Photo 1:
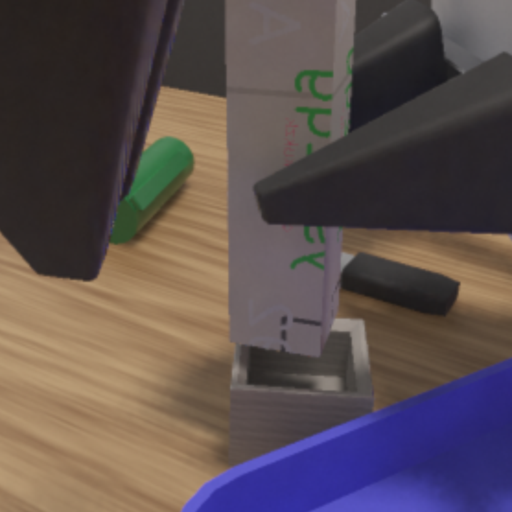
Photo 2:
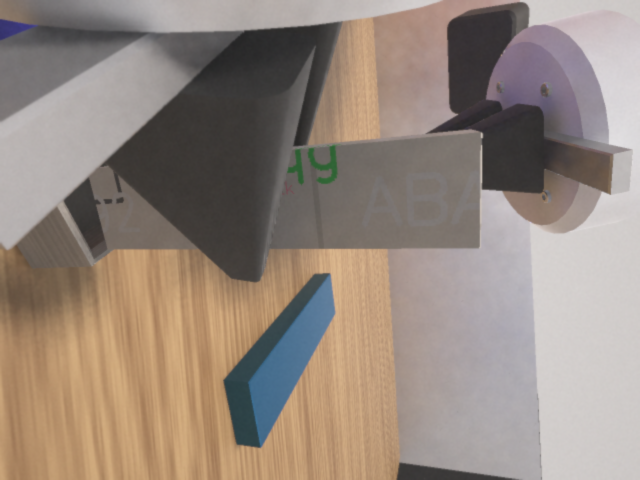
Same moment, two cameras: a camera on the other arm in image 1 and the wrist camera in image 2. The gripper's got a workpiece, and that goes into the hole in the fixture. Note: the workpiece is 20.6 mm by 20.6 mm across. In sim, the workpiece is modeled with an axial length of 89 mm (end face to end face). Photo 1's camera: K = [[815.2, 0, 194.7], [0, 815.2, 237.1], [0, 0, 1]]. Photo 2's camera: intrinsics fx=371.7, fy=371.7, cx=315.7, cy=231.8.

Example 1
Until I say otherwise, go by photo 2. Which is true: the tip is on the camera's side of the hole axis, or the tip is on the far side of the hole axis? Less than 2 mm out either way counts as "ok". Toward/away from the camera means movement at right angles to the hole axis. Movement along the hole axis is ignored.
ok
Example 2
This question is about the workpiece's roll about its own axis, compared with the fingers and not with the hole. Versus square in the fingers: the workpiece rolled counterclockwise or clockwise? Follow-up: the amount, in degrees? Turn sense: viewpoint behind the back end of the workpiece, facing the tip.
27° clockwise
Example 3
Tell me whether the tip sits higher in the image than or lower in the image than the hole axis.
lower
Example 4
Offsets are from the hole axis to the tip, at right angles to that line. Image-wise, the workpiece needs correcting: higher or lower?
Higher
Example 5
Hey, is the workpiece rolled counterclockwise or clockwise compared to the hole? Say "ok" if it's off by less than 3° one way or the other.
clockwise
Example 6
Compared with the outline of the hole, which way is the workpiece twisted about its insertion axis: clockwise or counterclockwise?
It's twisted clockwise.
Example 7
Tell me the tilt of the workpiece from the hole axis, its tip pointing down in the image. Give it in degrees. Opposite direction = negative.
-2
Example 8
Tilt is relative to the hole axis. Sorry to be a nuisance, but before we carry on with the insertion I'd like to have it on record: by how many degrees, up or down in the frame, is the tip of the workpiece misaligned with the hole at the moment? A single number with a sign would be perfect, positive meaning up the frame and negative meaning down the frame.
+2°
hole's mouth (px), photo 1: (301, 351)
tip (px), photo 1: (285, 326)
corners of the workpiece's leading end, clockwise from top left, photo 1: (254, 298), (338, 311), (319, 358), (229, 342)
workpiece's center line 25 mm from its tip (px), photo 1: (287, 228)
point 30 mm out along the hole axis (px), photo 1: (309, 236)
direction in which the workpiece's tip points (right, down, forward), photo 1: [0.03, 0.90, 0.44]
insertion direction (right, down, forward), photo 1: [0.00, 0.89, 0.46]
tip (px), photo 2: (128, 202)
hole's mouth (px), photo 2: (108, 188)
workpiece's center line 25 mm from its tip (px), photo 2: (205, 198)
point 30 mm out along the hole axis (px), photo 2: (199, 178)
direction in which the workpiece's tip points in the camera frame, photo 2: [-0.95, 0.02, 0.32]
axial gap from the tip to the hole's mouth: 5.8 mm
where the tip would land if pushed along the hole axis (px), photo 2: (111, 203)
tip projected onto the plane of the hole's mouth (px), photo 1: (283, 347)
